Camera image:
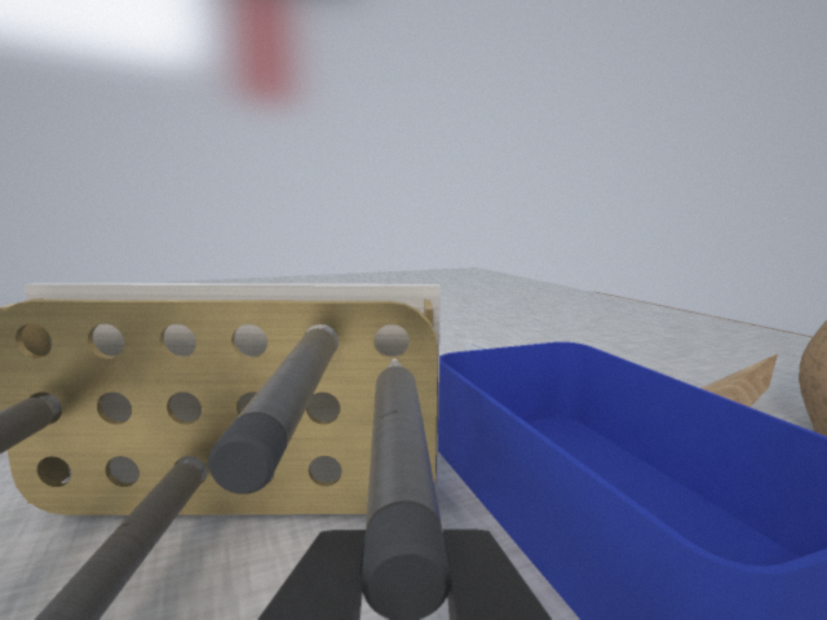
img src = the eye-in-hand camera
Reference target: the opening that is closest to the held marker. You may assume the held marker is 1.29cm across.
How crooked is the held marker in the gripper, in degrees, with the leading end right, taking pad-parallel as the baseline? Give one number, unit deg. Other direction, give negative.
-2
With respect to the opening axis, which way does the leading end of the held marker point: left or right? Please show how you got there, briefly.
Leading end at [394, 359]
50 mm back along its center line: [397, 410]
If it were straight, that would be at [390, 414]
The difference has a component of 6.4 px right
At about 3.62 px/mm, that's 6.4 / 3.62 = 1.8 mm
Its back end leans asin(1.8 / 50) = 2° that way, so its leading end points left
So: Left
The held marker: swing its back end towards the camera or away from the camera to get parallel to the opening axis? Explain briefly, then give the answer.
If it were straight, the held marker would be seen about 18° from end-on
It's seen about 16° from end-on
Its back end leans 18 - 16 = 2° towards the camera, so its leading end points away from the camera
So: Away
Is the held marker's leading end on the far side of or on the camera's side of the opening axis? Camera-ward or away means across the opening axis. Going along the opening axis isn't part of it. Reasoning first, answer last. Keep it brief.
Leading end at [394, 359], opening at [391, 341]
Gap along the axis ≈ 3.1 mm
Pushed straight in, it lands at [394, 357]
Its miss has a component of 15.3 px away from the camera
Scale that way ≈ 2.52 px/mm
Offset = 15.3 / 2.52 = 6.1 mm
So: Far side
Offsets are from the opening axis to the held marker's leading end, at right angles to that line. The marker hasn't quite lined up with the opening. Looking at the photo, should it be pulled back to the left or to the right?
It should be pulled back to the left.
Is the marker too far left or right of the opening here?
right
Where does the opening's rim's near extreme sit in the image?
[393, 324]
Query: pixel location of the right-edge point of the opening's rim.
[409, 343]
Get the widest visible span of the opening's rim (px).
36
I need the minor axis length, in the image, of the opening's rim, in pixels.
34
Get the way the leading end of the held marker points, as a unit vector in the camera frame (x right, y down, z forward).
[-0.05, -0.18, 0.98]
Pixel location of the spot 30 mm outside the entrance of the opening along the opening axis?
[389, 366]
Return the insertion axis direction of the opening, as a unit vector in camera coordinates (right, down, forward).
[-0.02, -0.20, 0.98]
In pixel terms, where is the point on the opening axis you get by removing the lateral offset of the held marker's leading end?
[391, 344]
